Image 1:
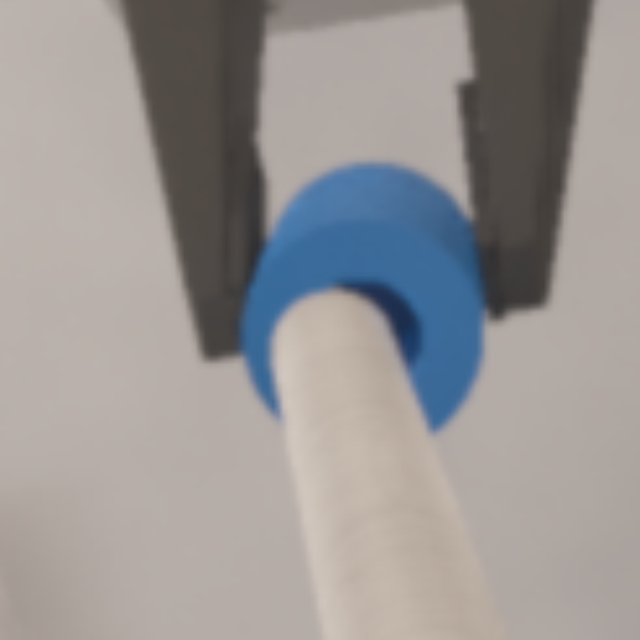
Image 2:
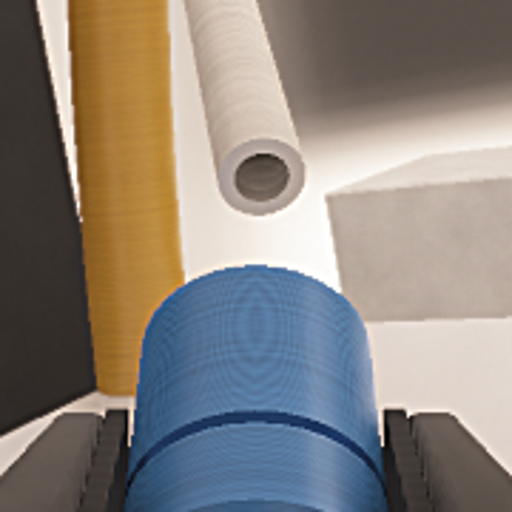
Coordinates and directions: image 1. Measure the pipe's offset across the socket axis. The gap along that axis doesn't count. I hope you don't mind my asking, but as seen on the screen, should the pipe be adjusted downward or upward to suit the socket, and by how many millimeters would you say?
Downward, 6.2 mm
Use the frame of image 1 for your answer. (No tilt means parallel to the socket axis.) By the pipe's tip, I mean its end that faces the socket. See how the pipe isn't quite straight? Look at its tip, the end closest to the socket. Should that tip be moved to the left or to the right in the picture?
Right
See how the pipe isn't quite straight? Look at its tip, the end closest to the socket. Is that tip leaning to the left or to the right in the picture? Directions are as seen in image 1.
Left
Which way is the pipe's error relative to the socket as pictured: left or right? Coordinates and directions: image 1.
Left
